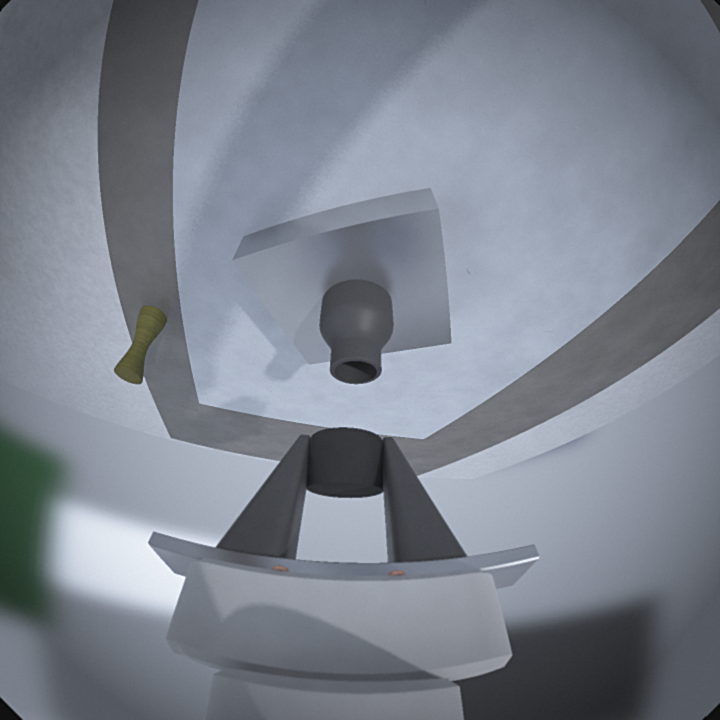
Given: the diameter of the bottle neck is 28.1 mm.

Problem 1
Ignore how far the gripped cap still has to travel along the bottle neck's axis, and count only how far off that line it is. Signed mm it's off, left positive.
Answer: 3.9 mm

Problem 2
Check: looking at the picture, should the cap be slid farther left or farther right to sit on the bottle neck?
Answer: Farther right

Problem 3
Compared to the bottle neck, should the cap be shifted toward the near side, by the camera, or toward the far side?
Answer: Toward the far side, 2.7 mm.

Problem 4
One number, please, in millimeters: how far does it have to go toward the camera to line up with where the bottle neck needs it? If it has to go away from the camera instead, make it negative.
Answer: -2.7 mm

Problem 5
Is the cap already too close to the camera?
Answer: Yes

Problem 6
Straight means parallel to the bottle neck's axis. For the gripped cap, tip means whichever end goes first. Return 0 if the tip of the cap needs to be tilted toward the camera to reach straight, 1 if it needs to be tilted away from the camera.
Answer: 0

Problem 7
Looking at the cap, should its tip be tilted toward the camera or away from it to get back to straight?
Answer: toward
